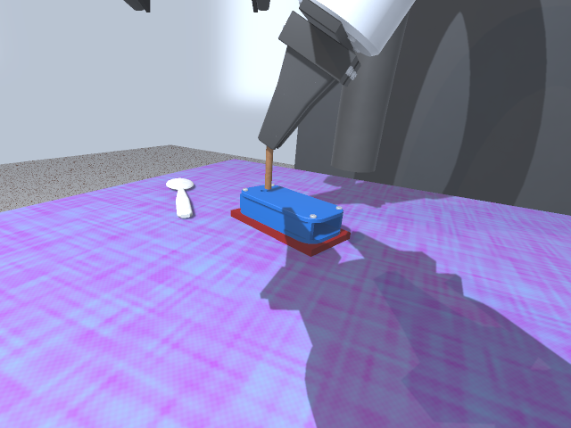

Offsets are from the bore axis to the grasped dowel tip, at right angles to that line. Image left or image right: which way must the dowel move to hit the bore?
Image left
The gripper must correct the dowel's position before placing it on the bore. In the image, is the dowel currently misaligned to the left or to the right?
To the right
